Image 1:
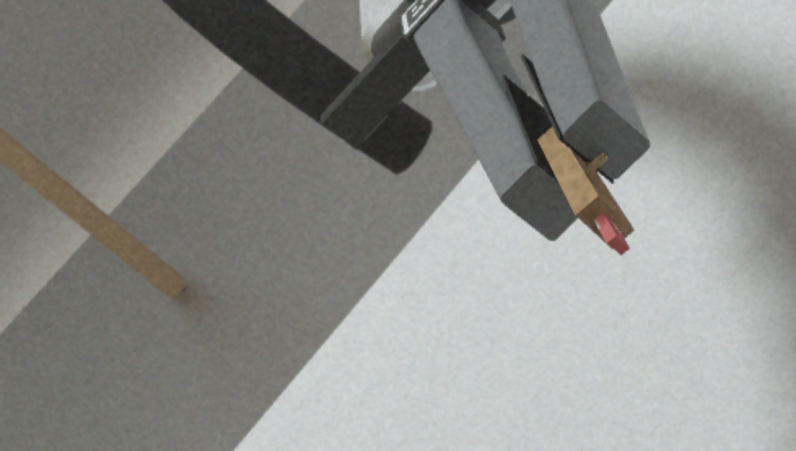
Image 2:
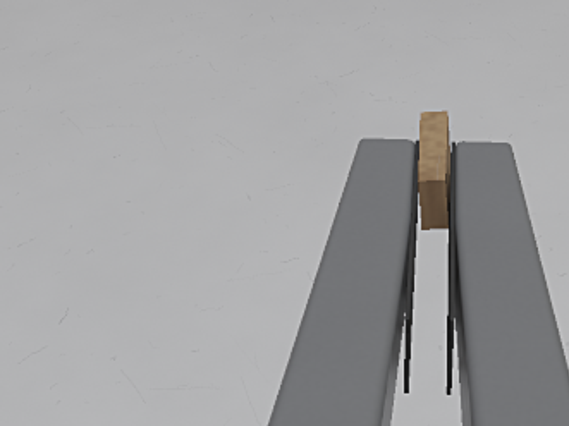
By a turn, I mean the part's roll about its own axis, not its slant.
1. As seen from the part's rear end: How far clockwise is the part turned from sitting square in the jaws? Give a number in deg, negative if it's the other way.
-5
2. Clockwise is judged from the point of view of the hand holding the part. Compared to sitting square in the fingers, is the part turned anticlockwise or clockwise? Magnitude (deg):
Anticlockwise, 5°
